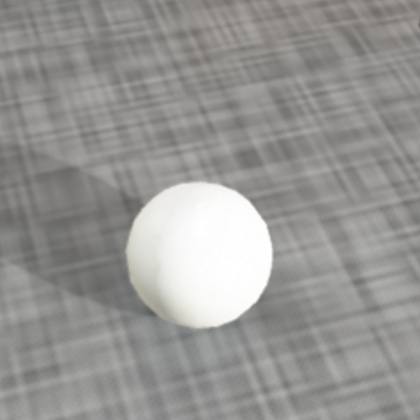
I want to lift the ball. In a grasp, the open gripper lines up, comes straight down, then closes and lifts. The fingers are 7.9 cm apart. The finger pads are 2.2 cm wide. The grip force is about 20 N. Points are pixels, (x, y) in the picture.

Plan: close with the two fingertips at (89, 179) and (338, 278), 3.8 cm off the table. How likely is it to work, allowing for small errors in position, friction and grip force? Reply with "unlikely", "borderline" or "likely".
unlikely
